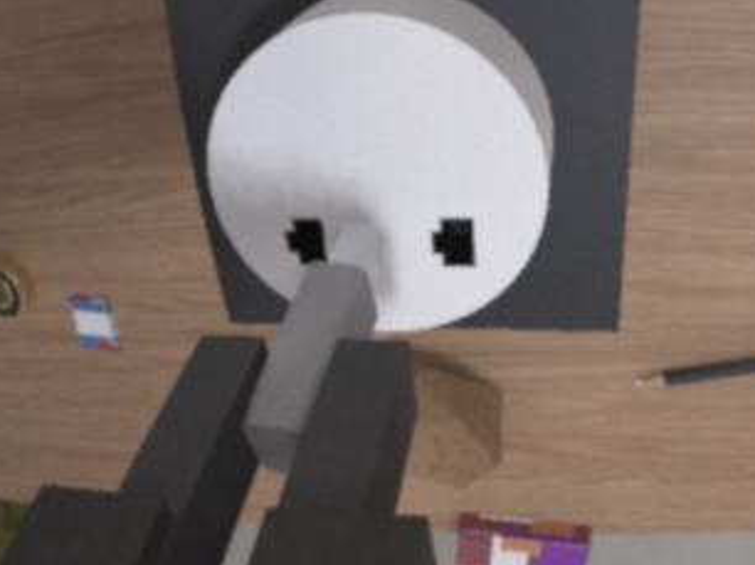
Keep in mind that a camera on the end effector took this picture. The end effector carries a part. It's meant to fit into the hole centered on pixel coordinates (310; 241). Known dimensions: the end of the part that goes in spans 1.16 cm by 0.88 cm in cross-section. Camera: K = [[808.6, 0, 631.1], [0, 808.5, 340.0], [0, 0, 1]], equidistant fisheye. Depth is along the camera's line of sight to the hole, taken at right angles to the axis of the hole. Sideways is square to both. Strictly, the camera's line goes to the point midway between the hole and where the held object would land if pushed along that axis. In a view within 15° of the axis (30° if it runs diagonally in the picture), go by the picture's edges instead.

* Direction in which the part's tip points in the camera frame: [0.07, -0.76, 0.64]

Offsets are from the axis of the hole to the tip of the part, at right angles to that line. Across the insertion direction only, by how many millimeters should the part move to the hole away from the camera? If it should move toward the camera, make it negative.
+7.8 mm

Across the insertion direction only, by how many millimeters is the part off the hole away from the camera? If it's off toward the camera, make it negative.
-7.8 mm
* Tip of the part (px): [364, 242]

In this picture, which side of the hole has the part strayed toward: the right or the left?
It has strayed toward the right.

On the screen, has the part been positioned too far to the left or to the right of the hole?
It has been positioned too far to the right.

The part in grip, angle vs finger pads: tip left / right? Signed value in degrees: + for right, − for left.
+5

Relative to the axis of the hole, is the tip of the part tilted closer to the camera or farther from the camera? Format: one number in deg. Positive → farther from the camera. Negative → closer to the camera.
-14
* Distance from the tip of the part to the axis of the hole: 13.6 mm
